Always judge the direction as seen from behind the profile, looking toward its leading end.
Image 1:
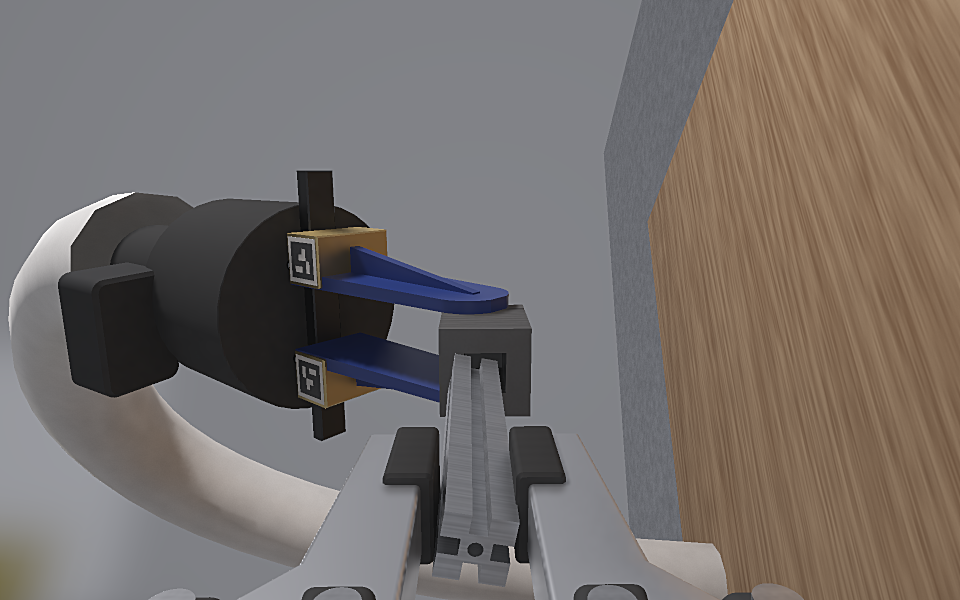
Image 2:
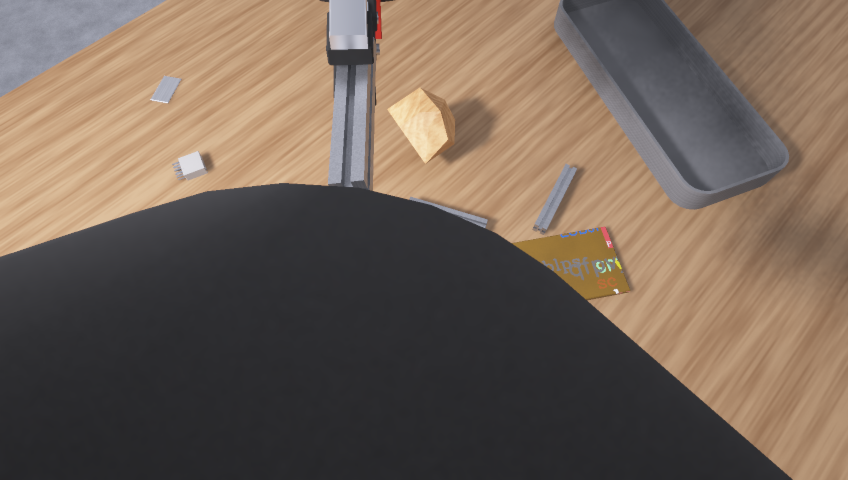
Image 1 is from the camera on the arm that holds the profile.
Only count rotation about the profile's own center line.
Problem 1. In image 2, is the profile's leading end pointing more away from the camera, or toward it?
Toward
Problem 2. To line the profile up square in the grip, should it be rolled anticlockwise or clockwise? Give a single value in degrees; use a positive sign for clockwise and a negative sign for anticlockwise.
-11
